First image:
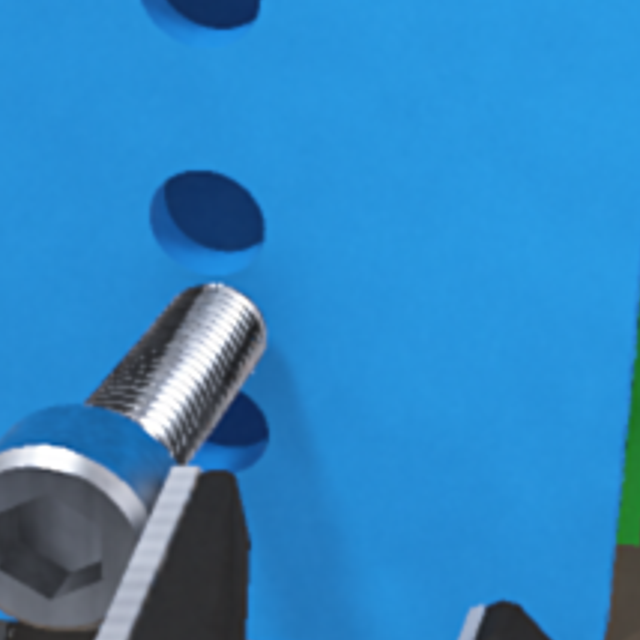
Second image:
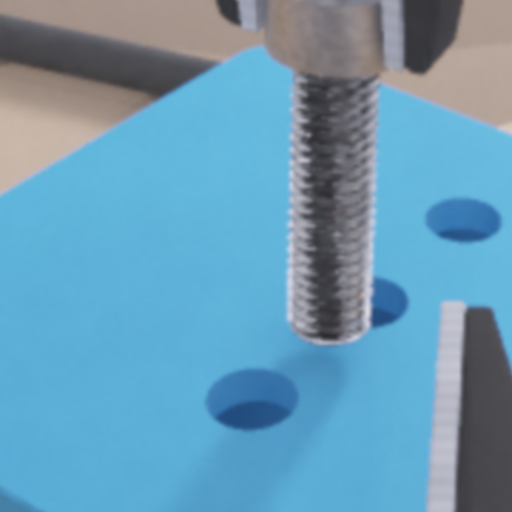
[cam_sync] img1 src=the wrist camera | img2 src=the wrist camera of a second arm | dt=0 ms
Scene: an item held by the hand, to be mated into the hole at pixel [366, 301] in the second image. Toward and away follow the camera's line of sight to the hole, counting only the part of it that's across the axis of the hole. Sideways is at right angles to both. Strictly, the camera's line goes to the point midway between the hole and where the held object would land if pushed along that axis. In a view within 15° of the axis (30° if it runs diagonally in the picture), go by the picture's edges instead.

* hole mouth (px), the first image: (207, 223)
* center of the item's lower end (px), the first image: (217, 329)
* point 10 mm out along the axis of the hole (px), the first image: (180, 268)
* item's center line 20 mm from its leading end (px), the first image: (153, 411)
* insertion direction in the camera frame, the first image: [-0.01, -0.52, 0.85]
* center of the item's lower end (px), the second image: (328, 325)
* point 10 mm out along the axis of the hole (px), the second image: (366, 239)
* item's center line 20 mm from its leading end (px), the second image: (332, 181)
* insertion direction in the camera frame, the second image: [-0.06, 0.78, 0.63]
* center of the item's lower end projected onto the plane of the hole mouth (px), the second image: (329, 345)
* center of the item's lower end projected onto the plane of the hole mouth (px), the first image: (225, 315)
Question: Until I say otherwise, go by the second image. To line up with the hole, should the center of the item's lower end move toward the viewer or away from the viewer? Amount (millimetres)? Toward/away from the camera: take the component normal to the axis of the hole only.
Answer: away, 8.5 mm
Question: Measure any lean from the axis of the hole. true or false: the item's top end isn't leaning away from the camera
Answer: false
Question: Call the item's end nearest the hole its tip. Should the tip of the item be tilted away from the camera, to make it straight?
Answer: Yes
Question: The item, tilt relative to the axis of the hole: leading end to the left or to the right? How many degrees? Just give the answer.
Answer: left, 2°
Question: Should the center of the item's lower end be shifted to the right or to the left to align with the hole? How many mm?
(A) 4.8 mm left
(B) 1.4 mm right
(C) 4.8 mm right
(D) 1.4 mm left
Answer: C
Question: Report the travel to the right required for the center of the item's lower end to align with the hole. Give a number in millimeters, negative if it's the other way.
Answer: 4.8
